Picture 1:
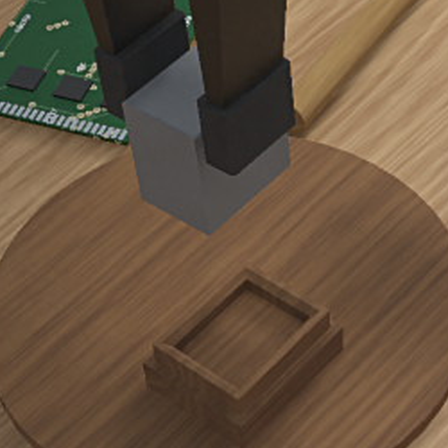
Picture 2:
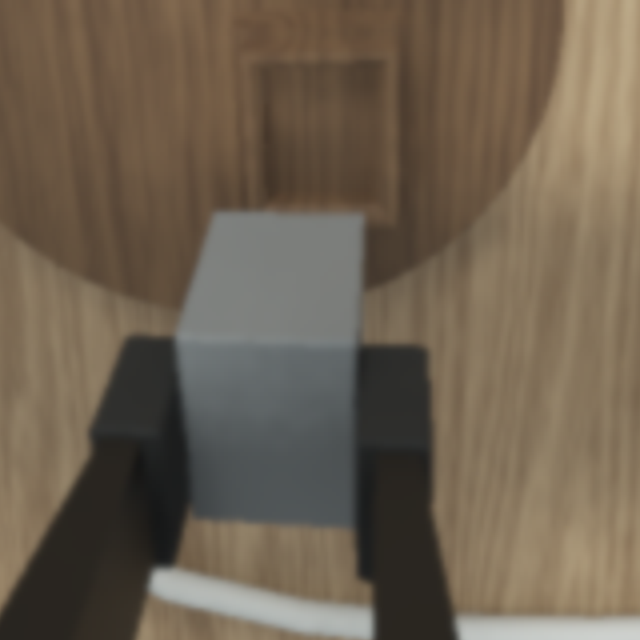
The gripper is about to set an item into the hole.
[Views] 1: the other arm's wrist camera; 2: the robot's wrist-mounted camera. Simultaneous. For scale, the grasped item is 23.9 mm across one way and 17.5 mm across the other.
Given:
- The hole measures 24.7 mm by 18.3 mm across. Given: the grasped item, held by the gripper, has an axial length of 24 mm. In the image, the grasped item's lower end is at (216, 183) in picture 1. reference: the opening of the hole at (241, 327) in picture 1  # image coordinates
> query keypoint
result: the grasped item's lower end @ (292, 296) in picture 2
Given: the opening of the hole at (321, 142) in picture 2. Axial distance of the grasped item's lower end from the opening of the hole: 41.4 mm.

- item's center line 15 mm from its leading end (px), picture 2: (279, 378)
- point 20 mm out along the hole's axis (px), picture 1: (235, 264)
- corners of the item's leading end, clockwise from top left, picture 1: (141, 200), (223, 132), (290, 166), (209, 237)

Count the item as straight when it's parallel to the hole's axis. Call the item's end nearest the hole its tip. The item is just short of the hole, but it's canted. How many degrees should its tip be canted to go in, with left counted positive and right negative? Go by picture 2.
+2.8°

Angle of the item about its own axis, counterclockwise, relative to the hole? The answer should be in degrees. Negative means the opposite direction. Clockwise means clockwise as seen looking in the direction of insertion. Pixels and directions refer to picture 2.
0.0
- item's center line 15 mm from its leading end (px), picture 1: (207, 123)
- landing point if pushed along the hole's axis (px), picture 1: (231, 322)
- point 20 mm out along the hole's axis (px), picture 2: (318, 205)

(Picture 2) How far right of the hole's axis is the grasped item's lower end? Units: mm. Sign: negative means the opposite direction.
-3

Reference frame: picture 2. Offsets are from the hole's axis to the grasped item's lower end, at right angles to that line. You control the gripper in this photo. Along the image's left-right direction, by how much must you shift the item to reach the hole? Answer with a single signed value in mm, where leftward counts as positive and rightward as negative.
-3 mm
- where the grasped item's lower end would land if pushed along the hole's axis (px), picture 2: (303, 143)

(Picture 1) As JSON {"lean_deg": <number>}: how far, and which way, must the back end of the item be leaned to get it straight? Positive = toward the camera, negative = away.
{"lean_deg": 2.0}
